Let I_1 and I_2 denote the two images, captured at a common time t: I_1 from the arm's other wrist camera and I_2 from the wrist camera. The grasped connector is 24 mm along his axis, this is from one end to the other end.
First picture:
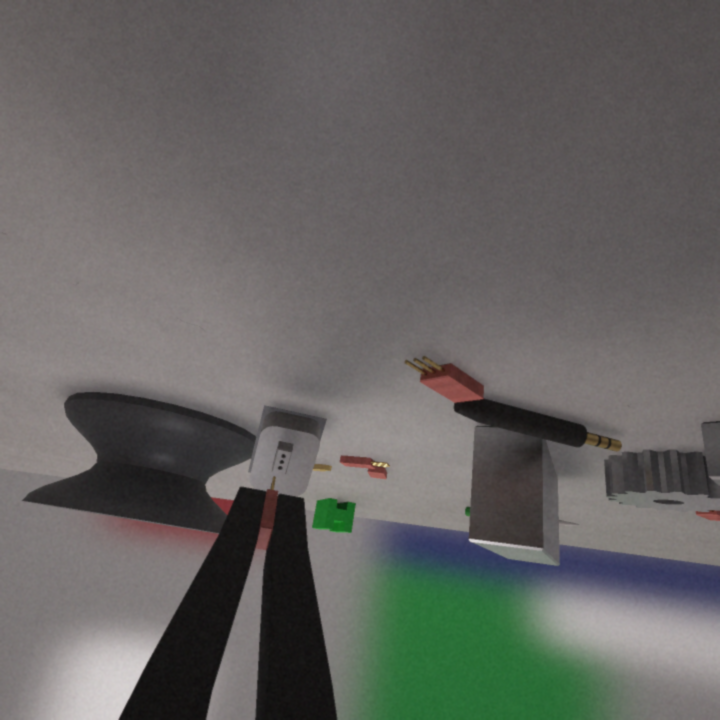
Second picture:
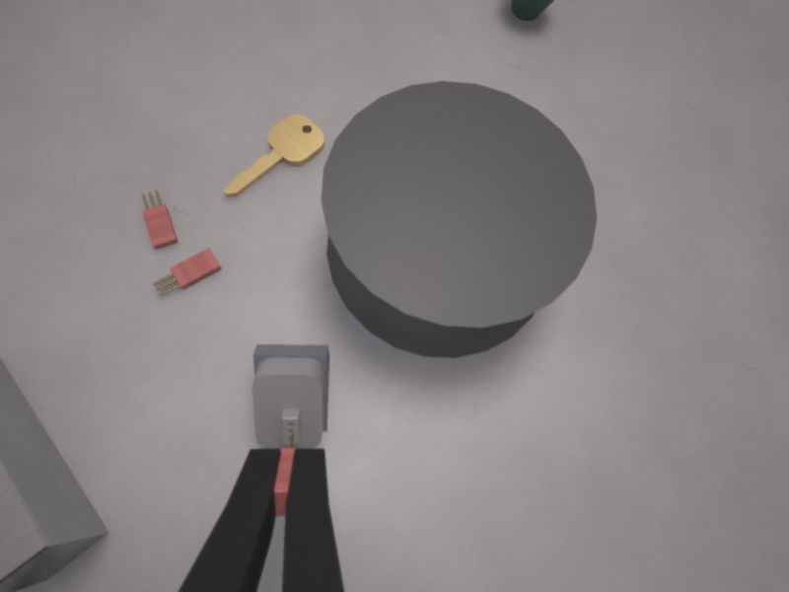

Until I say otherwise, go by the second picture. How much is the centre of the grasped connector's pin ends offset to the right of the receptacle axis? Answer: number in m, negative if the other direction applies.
+0.0011

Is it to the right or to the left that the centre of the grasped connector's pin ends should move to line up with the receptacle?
left

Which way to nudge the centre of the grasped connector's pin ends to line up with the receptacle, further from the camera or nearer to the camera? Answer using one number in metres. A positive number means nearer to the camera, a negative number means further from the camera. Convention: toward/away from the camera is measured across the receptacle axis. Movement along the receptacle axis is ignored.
-0.0032

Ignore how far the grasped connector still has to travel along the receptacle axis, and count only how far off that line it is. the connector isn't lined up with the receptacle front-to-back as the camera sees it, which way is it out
forward, toward the camera
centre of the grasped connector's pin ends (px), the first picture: (272, 483)
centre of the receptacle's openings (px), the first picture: (281, 462)
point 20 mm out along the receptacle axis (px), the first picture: (275, 503)
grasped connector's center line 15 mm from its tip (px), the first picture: (267, 516)
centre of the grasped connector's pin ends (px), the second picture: (292, 441)
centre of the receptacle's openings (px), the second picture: (290, 431)
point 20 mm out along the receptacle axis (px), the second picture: (281, 479)
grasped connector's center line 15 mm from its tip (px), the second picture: (286, 479)
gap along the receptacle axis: 0.0080 m
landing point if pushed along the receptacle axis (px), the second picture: (295, 423)
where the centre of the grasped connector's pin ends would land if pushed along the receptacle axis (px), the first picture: (275, 467)

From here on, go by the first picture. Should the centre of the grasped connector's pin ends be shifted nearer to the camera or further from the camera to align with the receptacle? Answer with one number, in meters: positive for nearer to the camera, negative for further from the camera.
+0.0028
